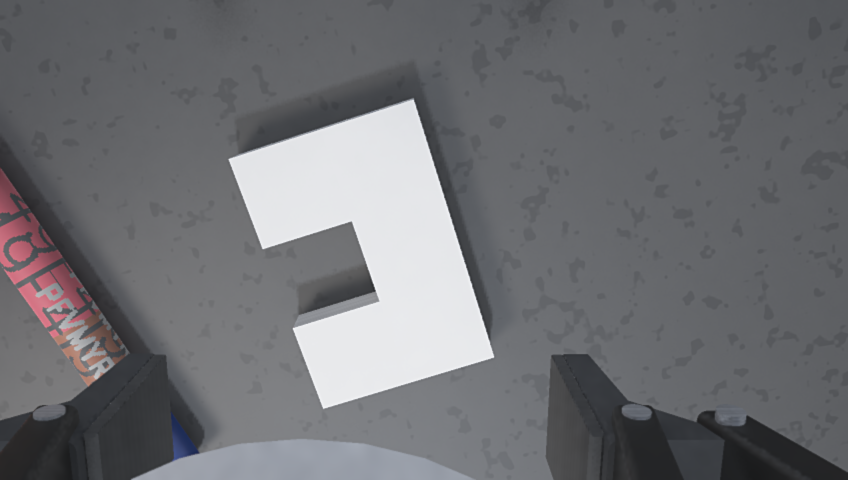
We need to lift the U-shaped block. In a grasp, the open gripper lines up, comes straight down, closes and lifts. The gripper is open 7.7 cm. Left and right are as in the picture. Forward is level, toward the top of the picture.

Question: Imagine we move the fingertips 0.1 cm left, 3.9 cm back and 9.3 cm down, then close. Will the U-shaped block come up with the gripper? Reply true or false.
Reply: false

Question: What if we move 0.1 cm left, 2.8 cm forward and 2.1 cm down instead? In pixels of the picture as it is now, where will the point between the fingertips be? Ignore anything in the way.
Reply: (360, 249)

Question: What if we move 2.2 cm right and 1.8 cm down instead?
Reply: (462, 369)

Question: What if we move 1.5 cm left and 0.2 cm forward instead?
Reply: (284, 397)

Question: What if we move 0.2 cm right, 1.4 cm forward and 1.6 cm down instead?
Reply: (373, 316)

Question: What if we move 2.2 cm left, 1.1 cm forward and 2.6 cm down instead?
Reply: (273, 315)
